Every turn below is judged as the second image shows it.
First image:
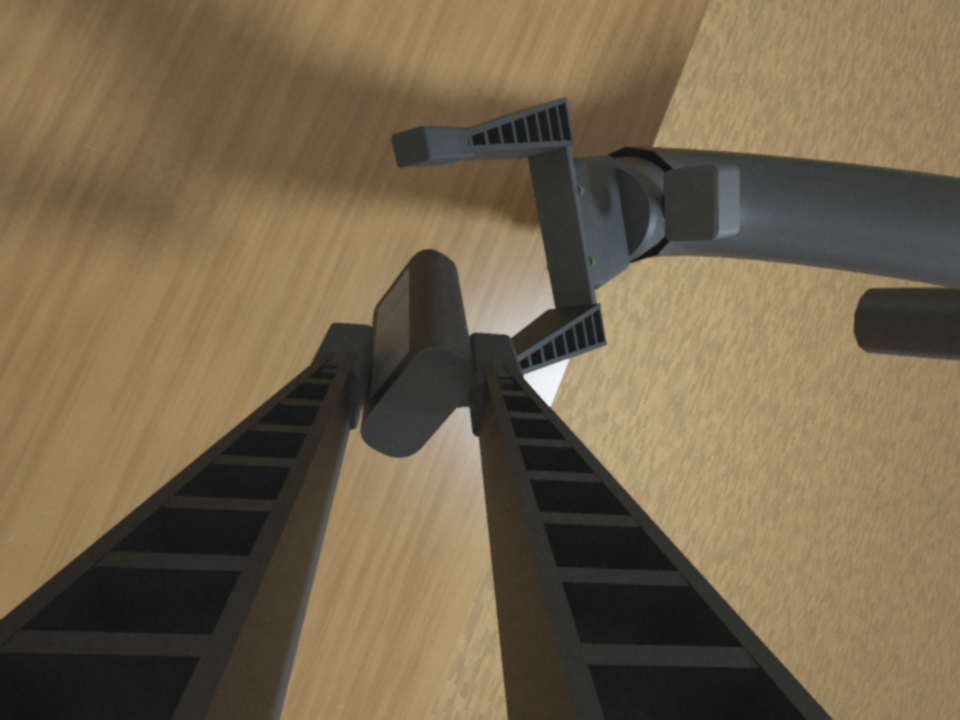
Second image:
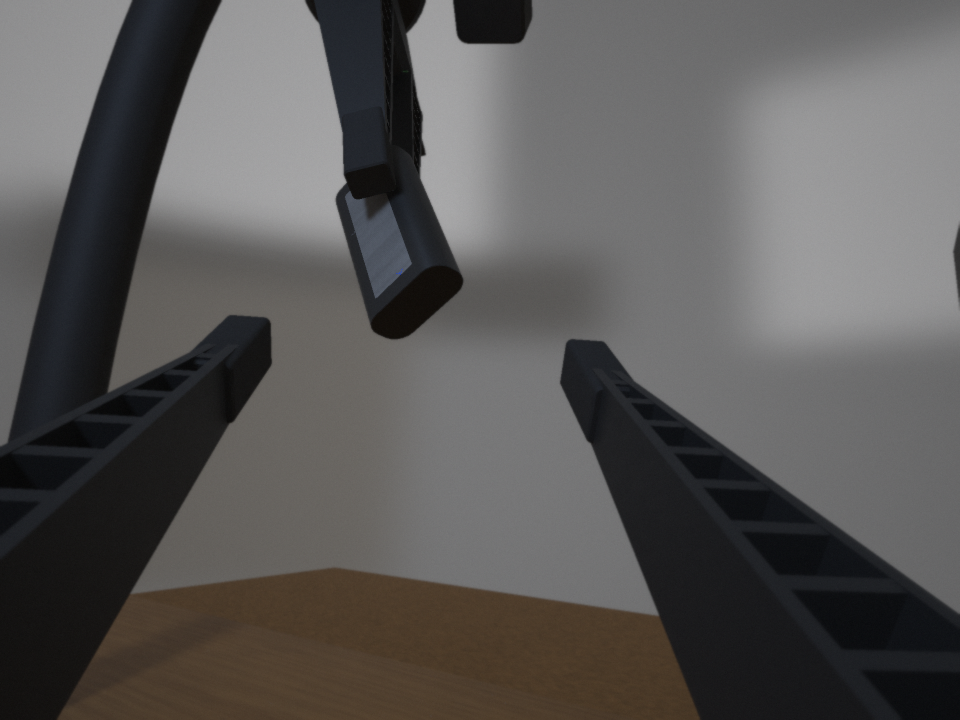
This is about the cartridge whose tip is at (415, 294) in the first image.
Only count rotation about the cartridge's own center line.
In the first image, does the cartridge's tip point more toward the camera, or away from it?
away
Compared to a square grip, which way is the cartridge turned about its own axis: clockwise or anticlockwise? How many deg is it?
anticlockwise, 31.8°
